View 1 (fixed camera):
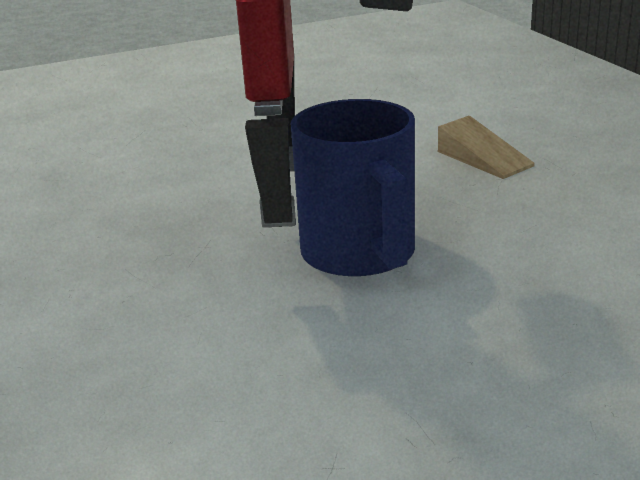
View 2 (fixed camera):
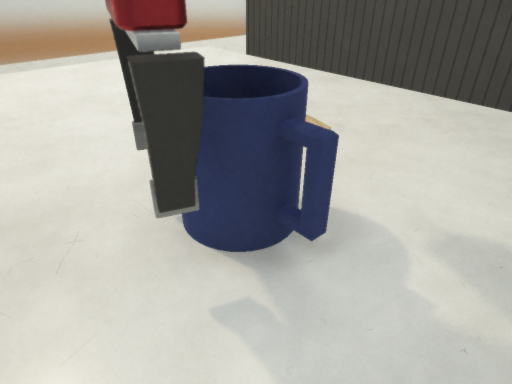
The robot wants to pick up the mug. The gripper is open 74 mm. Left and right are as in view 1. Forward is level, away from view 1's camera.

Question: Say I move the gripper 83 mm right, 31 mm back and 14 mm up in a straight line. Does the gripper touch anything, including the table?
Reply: Yes
